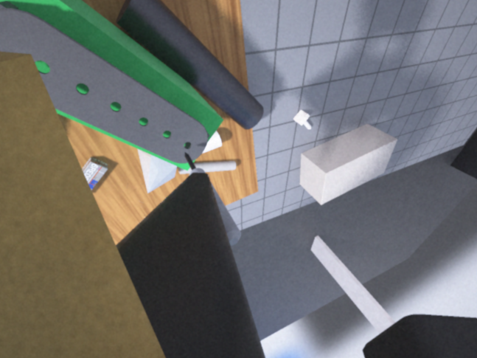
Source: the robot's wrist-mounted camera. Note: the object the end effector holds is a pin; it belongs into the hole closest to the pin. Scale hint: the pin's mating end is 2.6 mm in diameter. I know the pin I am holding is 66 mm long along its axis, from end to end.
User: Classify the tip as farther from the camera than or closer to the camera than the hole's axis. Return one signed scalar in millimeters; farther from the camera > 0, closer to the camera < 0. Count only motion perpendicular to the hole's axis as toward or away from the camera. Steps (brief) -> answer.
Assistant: Tip at x=185, y=152, hole at x=187, y=145
Gap along the axis ≈ 7.0 mm
Pushed straight in, it lands at x=181, y=146
Its miss has a component of 1.9 px closer to the camera
Scale that way ≈ 1.57 px/mm
Offset = 1.9 / 1.57 = 1.2 mm
Final answer: -1.2
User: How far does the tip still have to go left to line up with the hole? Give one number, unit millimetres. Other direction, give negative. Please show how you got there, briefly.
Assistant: Tip at x=185, y=152, hole at x=187, y=145
Gap along the axis ≈ 7.0 mm
Pushed straight in, it lands at x=181, y=146
Its miss has a component of 5.7 px left
Scale that way ≈ 1.75 px/mm
Offset = 5.7 / 1.75 = 3.3 mm
Final answer: -3.3
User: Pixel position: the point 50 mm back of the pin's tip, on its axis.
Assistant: x=217, y=212
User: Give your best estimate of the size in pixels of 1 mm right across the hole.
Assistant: 1.7
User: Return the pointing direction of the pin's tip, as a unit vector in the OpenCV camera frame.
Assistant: [-0.42, -0.62, 0.66]
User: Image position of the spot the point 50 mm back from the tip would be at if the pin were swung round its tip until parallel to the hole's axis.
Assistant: x=217, y=212
